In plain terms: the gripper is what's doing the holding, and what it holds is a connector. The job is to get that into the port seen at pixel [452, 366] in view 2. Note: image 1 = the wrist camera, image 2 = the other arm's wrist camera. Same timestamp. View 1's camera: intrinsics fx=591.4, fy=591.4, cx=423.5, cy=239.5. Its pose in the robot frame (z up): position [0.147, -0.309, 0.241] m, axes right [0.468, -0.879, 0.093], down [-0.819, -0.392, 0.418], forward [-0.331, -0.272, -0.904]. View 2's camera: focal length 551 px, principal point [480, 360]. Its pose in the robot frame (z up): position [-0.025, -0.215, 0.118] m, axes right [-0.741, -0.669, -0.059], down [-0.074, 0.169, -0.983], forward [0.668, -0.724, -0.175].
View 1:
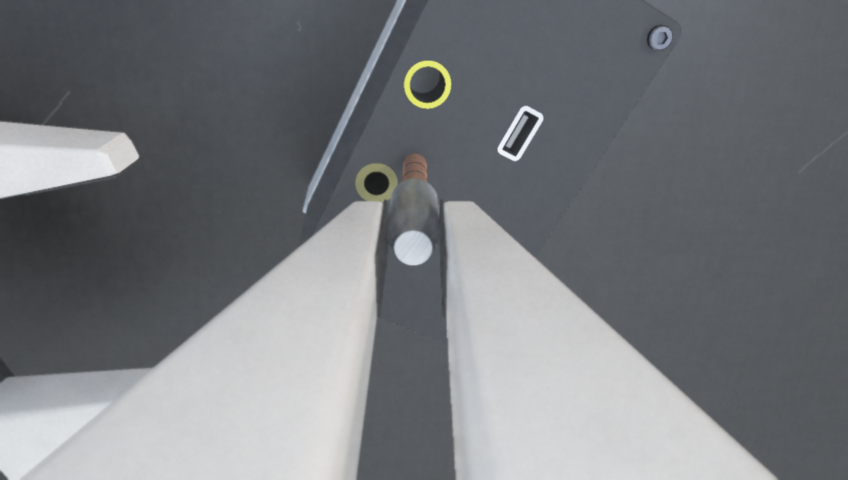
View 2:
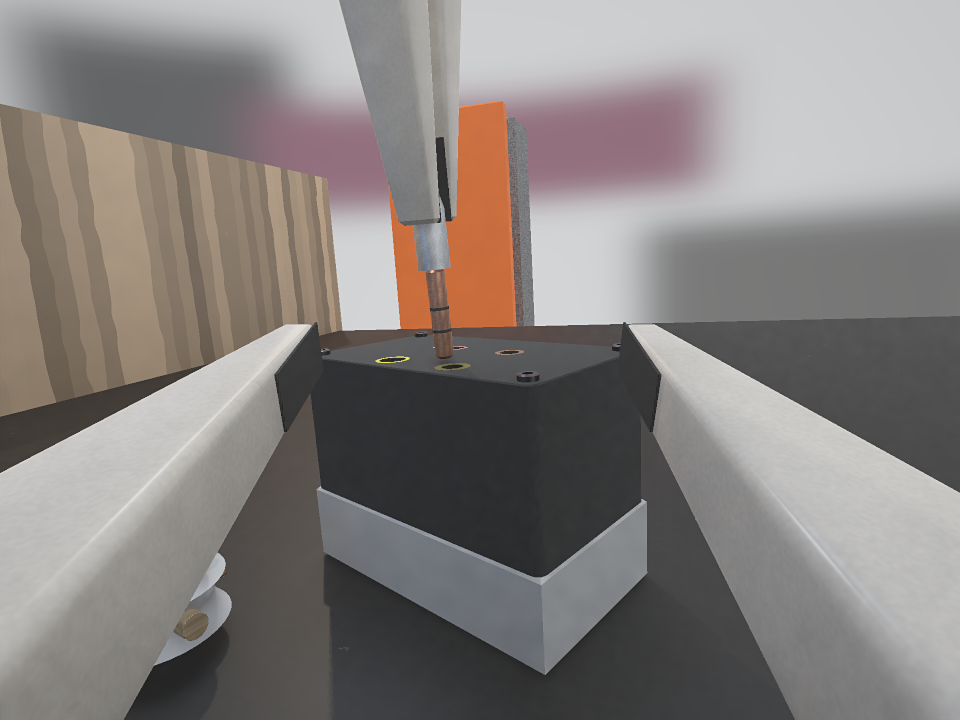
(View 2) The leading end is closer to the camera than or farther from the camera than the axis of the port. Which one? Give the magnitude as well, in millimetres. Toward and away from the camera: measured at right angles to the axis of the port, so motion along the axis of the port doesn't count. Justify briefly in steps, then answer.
View 2: leading end at [445, 357], port at [452, 366]
View 1: leading end at [414, 163], port at [376, 183]
Let g be the gap along the axis, d the offset away from view 2's camera, and s the offset to the right in view 2
s ≈ -2.2 mm
In view 2 it looks 3.4 mm out along the axis: 0.98 g + 0.18 d = 3.4
In view 1 it looks 10.7 mm across the axis (right is positive): 0.96 d + 0.28 s = 10.7
Solving: g = 1.3 mm, d = 11.8 mm
Final answer: 11.8 mm farther
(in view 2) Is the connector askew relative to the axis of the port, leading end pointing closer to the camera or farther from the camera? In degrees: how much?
4° farther
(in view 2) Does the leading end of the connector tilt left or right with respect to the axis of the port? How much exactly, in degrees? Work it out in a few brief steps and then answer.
Leading end at [445, 357]
30 mm back along its center line: [434, 268]
If it were straight, that would be at [438, 268]
The difference has a component of 4.3 px left
At about 3.05 px/mm, that's 4.3 / 3.05 = 1.4 mm
Its tail end leans asin(1.4 / 30) = 3° that way, so its leading end points right
Final answer: 3° right
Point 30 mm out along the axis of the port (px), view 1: [379, 226]
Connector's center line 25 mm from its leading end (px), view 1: [414, 194]
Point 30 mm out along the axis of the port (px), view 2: [445, 271]
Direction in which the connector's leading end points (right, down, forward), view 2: [0.10, 0.96, 0.25]
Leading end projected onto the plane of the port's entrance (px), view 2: [445, 360]
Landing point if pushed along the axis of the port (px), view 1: [414, 162]
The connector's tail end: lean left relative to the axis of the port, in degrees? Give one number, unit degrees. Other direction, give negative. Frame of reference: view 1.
5
